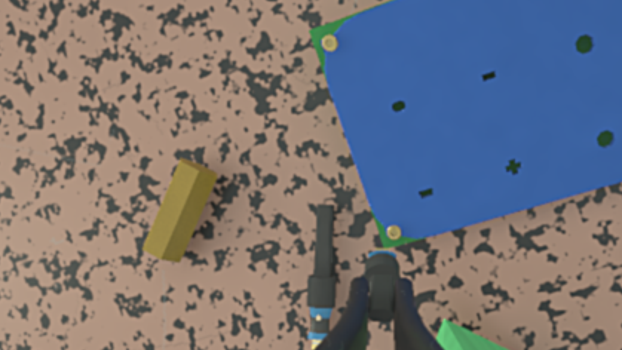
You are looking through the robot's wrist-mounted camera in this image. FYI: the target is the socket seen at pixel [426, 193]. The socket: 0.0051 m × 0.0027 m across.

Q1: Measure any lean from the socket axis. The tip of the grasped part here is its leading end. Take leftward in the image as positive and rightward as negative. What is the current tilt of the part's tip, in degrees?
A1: 6°

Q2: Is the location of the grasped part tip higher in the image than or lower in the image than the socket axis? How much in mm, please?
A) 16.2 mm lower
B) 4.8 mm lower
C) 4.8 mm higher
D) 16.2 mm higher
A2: A

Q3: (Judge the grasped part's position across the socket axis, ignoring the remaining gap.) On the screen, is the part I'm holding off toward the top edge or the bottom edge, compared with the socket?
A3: bottom

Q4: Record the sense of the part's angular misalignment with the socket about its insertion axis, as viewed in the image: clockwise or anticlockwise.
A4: clockwise

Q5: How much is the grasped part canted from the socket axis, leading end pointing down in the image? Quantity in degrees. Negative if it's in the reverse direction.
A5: 1
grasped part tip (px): [382, 251]
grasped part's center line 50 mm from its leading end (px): [381, 309]
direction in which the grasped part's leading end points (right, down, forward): [-0.02, -0.30, 0.95]
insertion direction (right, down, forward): [0.09, -0.32, 0.94]
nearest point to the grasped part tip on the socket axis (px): [423, 203]
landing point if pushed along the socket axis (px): [387, 238]
